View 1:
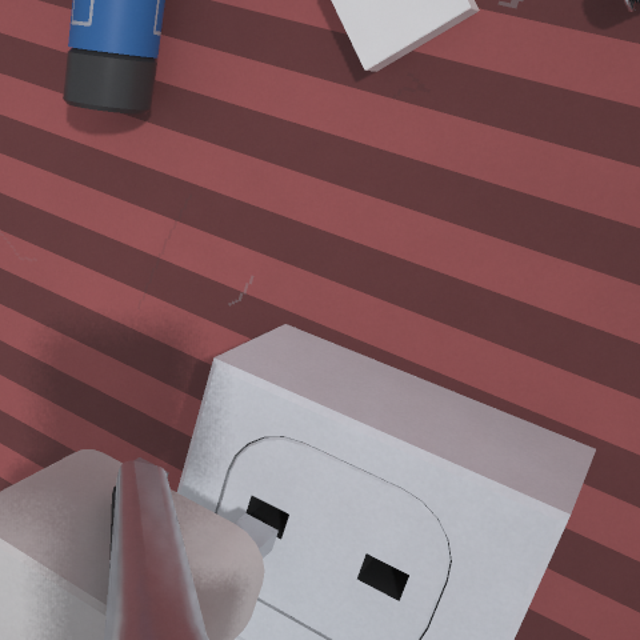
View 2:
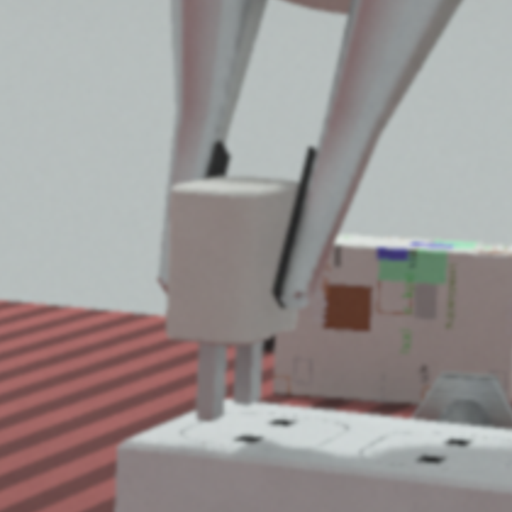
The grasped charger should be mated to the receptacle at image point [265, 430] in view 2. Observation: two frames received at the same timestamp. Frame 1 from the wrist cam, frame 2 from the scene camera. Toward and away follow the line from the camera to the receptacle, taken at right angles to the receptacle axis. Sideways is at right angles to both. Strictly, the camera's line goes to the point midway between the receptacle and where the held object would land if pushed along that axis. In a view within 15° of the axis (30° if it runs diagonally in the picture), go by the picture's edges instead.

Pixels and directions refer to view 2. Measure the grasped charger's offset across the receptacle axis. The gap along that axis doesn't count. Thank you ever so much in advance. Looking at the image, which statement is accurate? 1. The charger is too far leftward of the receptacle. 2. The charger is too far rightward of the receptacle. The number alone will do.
1
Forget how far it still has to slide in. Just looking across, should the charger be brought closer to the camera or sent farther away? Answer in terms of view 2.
farther away
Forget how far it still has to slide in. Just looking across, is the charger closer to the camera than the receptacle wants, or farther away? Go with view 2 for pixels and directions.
closer
